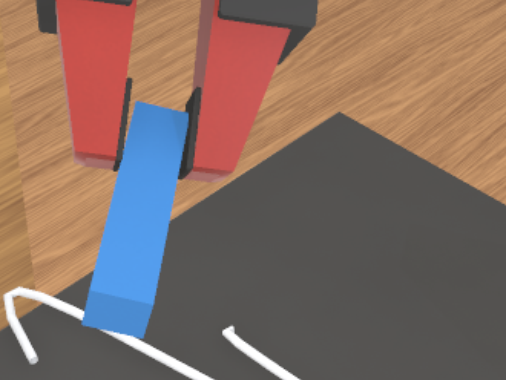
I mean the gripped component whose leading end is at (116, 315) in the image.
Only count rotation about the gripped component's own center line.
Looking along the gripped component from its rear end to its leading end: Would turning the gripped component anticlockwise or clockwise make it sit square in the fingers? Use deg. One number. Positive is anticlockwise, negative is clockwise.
-2.1
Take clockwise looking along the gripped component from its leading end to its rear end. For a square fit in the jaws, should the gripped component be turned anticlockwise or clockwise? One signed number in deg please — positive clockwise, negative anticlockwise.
-2.1
